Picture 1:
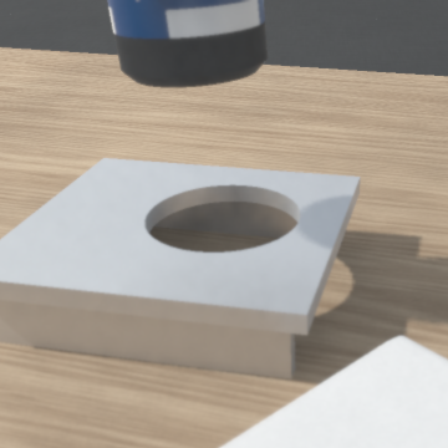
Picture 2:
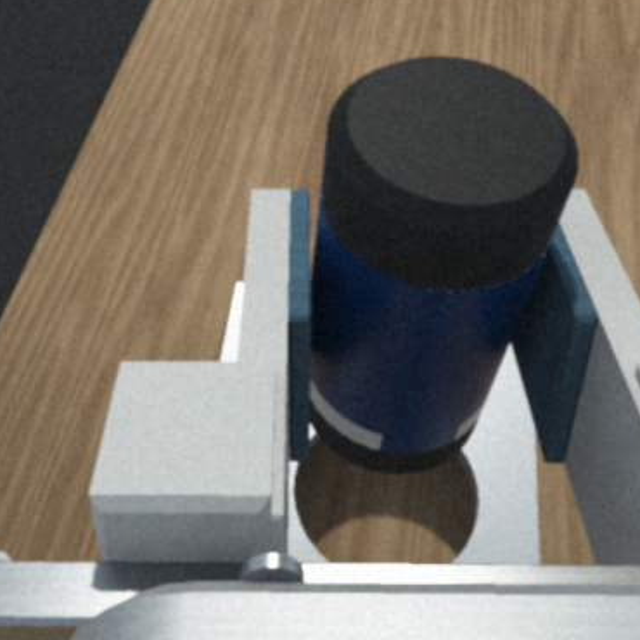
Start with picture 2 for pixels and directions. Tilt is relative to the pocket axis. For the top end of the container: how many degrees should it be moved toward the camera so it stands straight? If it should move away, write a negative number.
+3°
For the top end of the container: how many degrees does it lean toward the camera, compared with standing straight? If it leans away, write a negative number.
-3°
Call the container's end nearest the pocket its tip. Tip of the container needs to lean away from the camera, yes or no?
Yes
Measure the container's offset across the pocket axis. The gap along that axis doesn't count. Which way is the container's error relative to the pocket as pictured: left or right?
Left
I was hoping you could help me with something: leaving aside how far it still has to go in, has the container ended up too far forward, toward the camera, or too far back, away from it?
back
